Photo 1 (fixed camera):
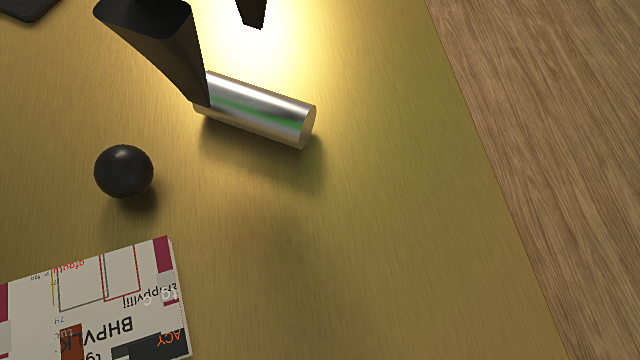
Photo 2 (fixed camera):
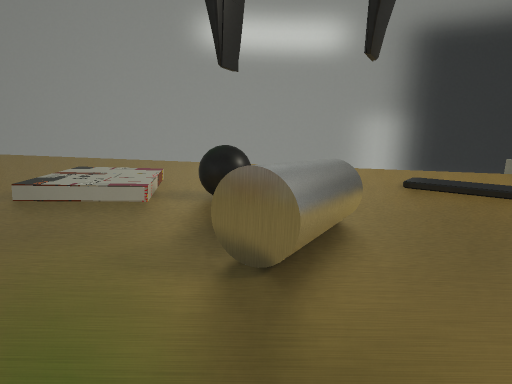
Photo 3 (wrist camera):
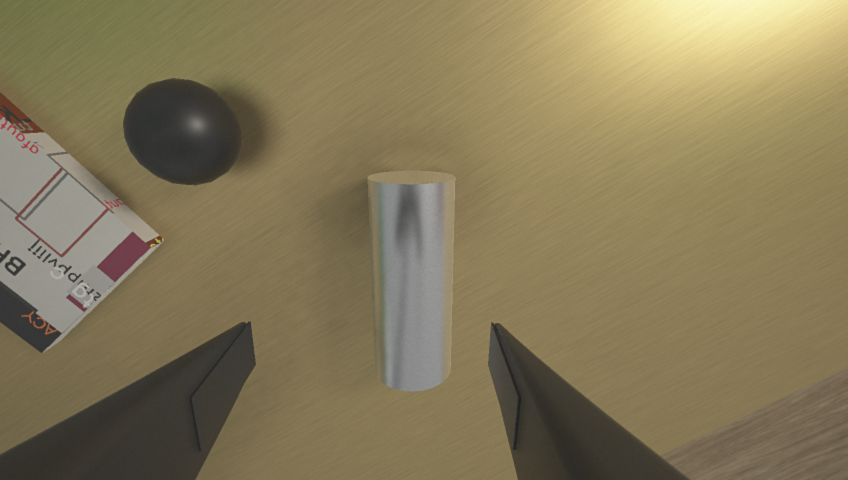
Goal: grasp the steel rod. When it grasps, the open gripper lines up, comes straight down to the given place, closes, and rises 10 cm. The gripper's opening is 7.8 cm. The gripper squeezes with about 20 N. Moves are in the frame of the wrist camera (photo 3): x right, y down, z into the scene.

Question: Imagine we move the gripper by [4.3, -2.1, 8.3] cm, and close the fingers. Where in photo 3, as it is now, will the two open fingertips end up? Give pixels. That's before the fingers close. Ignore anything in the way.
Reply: [398, 265] and [544, 266]

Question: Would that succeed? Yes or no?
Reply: No

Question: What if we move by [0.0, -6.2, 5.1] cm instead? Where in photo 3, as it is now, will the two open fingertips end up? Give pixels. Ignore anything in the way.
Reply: [300, 179] and [471, 181]

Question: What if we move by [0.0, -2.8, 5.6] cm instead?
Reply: [303, 252] and [470, 253]

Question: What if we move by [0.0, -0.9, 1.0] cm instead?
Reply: [265, 312] and [484, 312]

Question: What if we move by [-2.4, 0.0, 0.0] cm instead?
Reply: [181, 344] and [418, 344]

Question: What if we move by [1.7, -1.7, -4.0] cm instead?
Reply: [255, 315] and [588, 316]

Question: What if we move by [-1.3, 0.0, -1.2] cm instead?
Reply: [192, 353] and [452, 354]

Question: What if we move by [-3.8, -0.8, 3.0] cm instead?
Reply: [188, 304] and [383, 305]

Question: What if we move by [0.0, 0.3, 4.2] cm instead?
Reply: [293, 324] and [474, 325]
